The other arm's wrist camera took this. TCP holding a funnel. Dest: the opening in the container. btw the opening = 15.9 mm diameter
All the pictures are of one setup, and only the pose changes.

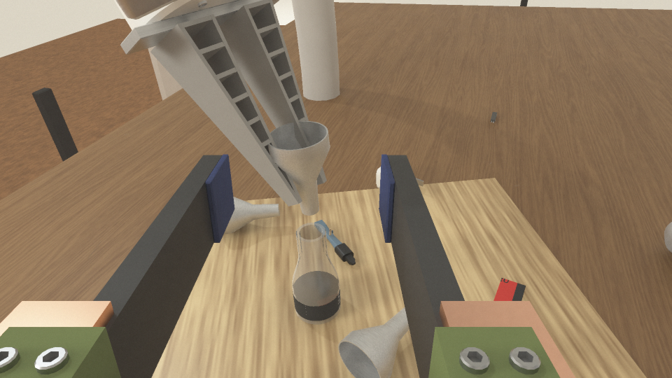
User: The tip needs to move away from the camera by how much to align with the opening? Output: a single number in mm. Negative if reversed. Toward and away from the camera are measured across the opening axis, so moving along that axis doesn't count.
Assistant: -1.4
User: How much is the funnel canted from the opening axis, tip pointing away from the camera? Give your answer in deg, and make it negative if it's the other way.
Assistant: 0.1
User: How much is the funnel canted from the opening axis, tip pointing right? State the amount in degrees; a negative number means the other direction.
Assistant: 3.7
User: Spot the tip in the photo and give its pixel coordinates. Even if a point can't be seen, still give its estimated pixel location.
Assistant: (310, 210)
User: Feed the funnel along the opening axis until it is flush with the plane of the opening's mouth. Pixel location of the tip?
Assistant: (312, 230)
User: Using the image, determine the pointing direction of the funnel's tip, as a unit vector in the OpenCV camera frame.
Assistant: [0.10, 0.82, 0.56]
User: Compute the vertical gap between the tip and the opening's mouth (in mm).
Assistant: 17.6 mm

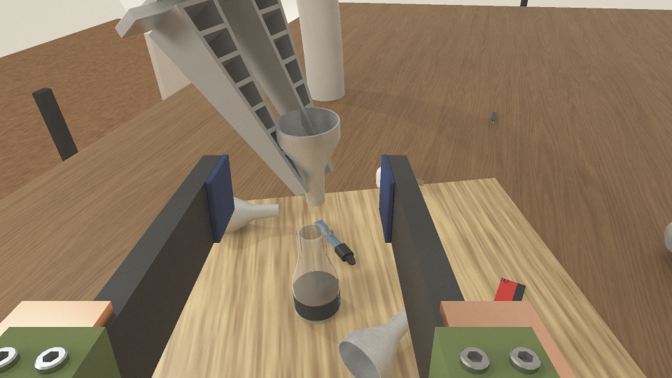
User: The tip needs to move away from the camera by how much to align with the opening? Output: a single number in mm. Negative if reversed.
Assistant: 5.5
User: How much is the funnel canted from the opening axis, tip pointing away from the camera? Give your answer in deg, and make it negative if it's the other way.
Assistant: 1.4
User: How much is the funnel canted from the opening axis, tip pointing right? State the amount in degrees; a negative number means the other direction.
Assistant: 1.2
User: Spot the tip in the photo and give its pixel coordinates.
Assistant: (315, 201)
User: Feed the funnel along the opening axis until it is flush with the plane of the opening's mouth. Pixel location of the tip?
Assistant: (318, 236)
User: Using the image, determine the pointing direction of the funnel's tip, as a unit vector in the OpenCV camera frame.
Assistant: [0.06, 0.81, 0.58]
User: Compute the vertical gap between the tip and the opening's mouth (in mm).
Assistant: 29.4 mm

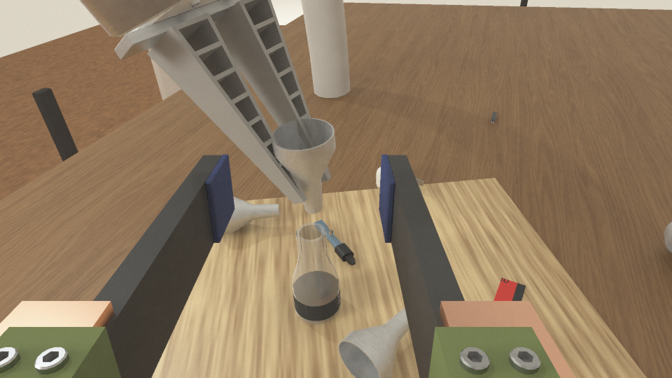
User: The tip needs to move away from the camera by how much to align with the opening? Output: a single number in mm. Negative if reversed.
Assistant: 1.3
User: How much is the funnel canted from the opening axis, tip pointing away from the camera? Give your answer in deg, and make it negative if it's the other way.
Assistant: 3.2
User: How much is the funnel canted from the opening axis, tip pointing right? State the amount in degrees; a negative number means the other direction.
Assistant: 2.8
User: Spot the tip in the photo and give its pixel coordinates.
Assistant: (313, 207)
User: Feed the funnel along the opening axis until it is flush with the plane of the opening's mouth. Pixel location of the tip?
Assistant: (316, 232)
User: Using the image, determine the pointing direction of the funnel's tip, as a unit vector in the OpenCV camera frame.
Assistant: [0.08, 0.79, 0.61]
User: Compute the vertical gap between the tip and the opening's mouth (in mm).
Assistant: 21.1 mm

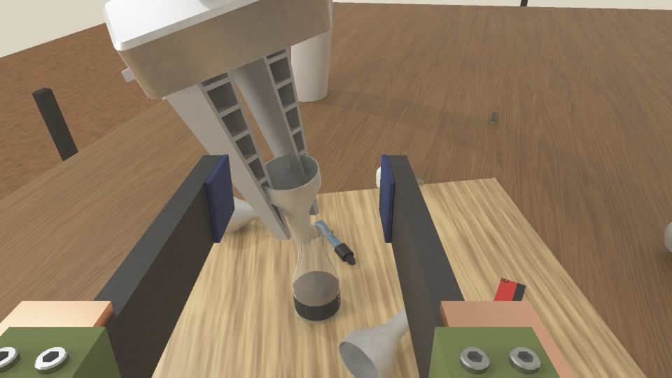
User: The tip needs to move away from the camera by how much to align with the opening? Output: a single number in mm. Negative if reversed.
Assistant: 6.9
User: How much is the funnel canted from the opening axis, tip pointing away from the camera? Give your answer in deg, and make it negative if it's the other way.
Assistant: 4.0
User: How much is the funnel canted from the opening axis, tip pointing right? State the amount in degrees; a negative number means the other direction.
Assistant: 4.3
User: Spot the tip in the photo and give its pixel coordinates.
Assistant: (303, 238)
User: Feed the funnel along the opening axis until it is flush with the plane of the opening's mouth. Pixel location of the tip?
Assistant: (303, 239)
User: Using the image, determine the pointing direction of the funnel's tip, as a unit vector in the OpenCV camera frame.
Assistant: [0.11, 0.78, 0.62]
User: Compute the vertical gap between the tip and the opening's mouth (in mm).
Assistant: 0.8 mm

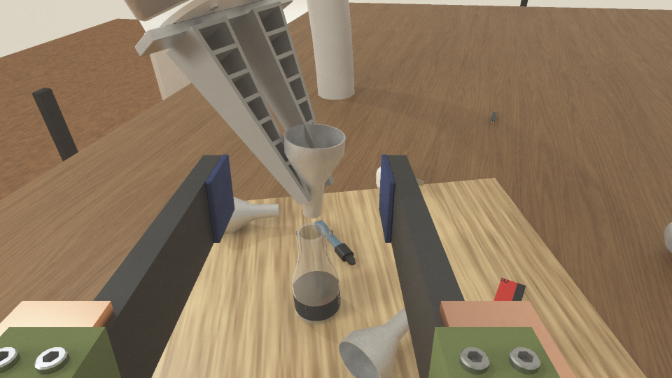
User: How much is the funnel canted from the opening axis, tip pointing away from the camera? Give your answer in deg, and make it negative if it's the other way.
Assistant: -2.3
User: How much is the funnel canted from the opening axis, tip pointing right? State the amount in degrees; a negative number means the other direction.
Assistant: -6.0
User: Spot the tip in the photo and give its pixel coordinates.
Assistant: (312, 213)
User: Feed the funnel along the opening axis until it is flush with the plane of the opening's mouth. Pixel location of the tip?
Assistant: (313, 231)
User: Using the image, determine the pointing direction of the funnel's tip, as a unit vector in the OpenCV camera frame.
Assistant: [-0.06, 0.85, 0.52]
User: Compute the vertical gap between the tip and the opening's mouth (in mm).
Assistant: 16.0 mm

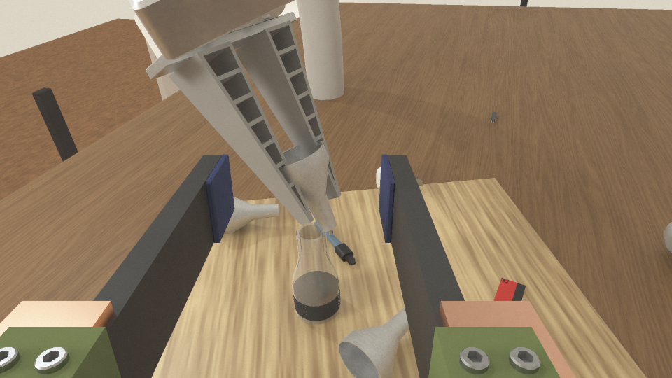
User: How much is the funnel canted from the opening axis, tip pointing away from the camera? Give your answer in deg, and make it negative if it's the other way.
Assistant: -12.2
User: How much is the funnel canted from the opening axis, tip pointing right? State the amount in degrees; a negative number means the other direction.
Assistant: 17.9
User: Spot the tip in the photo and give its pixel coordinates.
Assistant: (328, 226)
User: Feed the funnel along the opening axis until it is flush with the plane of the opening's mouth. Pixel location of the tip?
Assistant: (329, 231)
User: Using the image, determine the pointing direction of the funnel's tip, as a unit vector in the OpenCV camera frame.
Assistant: [0.36, 0.86, 0.37]
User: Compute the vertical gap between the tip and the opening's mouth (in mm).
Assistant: 3.7 mm

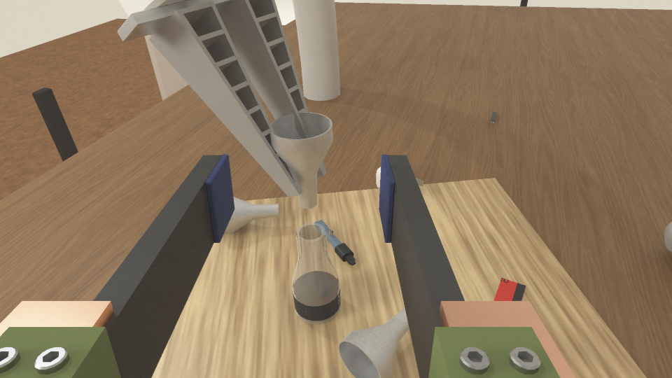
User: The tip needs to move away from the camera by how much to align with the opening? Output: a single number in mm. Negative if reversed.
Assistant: 0.0
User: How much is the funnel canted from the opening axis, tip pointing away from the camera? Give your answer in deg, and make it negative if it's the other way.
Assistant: 0.0
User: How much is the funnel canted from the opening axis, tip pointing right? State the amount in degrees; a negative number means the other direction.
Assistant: 0.0
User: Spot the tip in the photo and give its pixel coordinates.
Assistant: (308, 203)
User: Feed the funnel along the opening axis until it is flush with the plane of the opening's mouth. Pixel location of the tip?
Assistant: (310, 232)
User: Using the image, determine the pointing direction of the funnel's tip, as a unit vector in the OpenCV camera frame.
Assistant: [0.04, 0.83, 0.56]
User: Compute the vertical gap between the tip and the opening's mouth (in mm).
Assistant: 24.1 mm

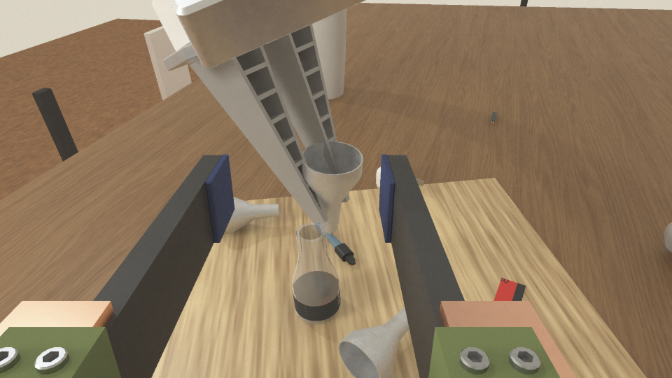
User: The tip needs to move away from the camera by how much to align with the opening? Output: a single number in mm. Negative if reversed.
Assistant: 3.0
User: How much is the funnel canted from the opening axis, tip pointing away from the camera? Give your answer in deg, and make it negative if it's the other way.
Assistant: 3.7
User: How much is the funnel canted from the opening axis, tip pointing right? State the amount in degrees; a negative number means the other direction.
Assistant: -4.4
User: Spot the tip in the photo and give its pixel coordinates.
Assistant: (329, 227)
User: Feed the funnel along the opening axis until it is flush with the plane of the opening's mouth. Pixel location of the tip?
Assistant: (329, 233)
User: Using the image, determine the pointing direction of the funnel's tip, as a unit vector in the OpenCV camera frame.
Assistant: [-0.04, 0.79, 0.61]
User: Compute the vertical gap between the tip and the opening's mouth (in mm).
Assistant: 5.4 mm
